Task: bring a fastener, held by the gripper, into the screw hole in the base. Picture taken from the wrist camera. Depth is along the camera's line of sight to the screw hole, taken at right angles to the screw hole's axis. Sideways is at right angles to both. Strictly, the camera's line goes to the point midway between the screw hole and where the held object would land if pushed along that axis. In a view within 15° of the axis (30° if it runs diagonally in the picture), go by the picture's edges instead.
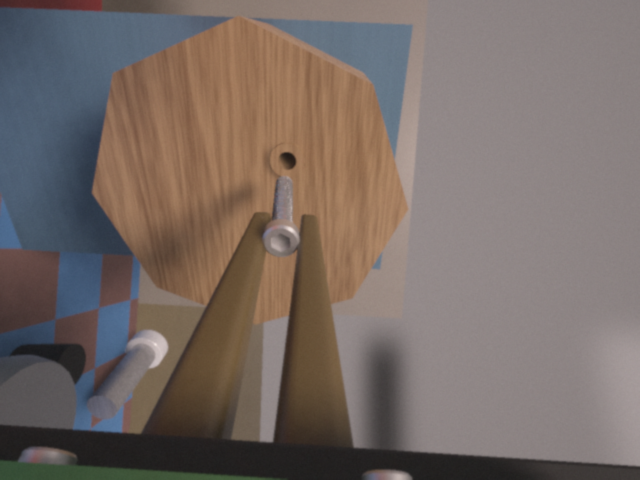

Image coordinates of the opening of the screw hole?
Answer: (287, 160)
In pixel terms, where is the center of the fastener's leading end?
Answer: (284, 183)
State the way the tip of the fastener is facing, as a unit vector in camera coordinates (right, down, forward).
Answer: [-0.06, -0.50, 0.87]
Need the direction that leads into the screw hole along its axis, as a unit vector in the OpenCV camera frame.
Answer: [0.04, -0.47, 0.88]
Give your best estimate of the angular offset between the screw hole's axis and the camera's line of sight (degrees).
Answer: 17°
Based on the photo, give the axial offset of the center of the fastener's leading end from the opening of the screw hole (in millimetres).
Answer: 11.7 mm
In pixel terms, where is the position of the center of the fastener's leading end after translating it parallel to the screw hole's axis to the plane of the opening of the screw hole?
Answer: (288, 171)
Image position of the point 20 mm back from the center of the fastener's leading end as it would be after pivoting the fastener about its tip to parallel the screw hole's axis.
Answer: (273, 211)
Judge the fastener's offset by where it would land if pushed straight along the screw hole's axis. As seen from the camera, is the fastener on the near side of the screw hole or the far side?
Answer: far
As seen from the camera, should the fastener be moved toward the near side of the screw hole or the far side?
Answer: near
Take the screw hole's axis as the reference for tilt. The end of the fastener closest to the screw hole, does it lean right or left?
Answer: It leans left.
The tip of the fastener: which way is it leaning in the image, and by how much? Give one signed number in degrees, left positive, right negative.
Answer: 6°
